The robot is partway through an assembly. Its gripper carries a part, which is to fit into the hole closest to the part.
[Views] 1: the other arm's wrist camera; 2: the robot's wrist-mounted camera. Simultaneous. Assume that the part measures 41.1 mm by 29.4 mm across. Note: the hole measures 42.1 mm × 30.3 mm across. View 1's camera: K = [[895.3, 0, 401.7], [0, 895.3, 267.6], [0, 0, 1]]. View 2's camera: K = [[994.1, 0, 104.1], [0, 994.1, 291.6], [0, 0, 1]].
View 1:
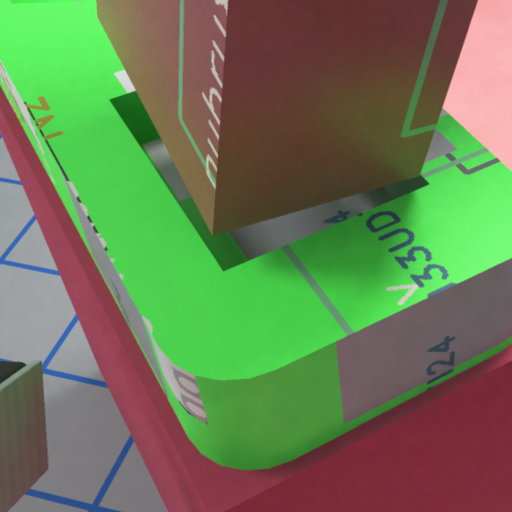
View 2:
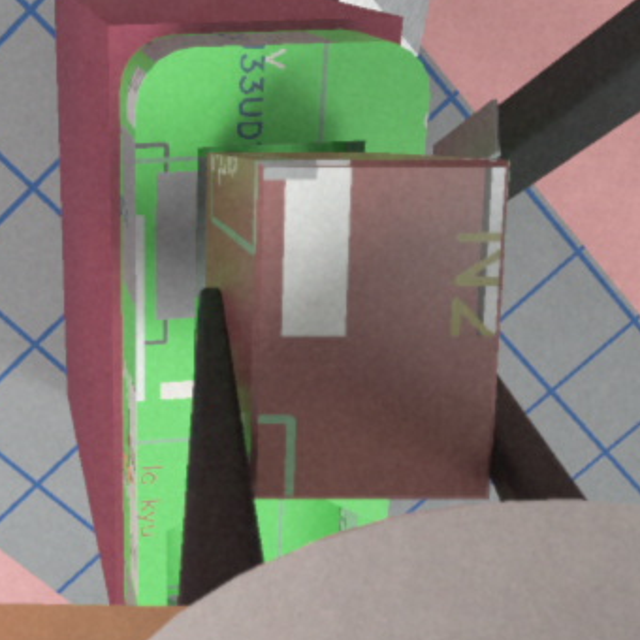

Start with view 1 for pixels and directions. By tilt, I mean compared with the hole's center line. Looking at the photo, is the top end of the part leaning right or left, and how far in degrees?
Right, 11°
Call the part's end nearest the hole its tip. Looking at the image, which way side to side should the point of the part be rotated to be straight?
Right
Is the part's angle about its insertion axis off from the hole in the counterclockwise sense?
No.
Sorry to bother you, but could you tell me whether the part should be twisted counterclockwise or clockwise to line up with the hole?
Counterclockwise
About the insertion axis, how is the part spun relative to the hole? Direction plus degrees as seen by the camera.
CW 2°
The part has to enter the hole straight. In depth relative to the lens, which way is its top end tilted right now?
Toward the lens
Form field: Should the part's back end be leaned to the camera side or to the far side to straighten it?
The back end should be leaned 9° to the far side.
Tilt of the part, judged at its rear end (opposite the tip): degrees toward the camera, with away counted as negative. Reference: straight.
9°
